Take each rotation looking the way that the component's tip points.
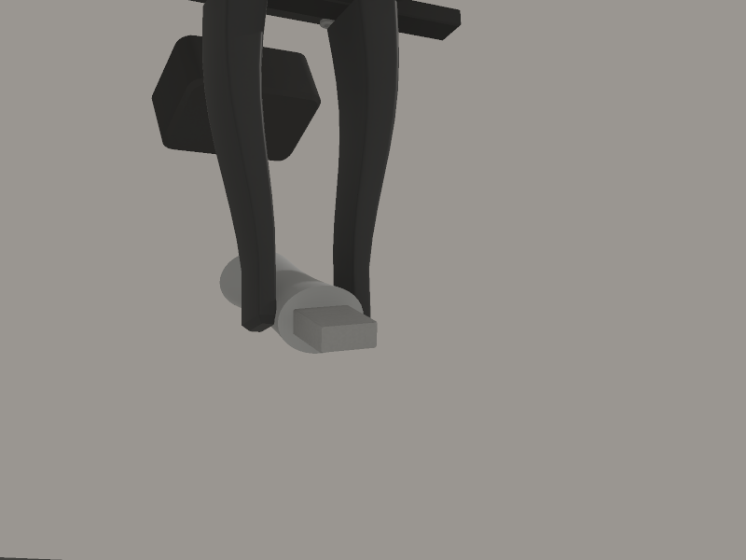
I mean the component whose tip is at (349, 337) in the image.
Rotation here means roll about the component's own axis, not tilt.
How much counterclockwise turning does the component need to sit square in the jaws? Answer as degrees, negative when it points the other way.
8
